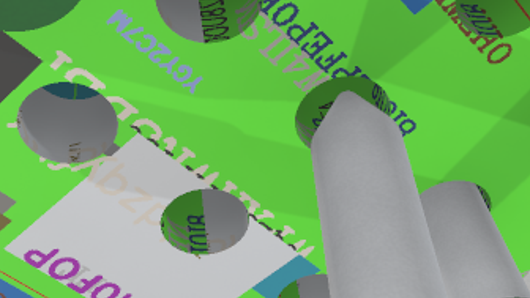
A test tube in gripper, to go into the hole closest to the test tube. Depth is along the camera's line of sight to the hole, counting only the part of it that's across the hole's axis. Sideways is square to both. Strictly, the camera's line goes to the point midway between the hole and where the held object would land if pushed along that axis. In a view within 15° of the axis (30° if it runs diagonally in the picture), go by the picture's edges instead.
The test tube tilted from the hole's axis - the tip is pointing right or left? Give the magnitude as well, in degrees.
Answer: right, 5 deg
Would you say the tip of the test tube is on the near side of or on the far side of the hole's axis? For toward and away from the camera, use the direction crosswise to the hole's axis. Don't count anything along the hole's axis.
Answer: near side
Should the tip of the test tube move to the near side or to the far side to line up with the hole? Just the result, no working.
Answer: far side
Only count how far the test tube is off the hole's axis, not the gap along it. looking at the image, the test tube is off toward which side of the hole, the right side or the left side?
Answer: the right side
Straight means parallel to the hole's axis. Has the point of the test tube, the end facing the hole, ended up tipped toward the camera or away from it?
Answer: Away from it
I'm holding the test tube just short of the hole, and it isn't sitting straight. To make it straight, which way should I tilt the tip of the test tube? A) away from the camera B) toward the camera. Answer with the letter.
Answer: B
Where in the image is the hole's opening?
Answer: (343, 117)
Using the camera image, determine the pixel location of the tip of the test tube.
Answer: (347, 99)
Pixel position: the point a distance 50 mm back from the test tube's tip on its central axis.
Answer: (374, 234)
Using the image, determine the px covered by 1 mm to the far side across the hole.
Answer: 3.1
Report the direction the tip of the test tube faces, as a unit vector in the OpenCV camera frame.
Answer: [0.00, -0.64, 0.77]
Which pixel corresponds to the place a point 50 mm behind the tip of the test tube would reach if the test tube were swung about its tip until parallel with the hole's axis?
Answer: (395, 234)
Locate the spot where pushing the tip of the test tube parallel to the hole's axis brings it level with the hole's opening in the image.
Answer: (345, 96)
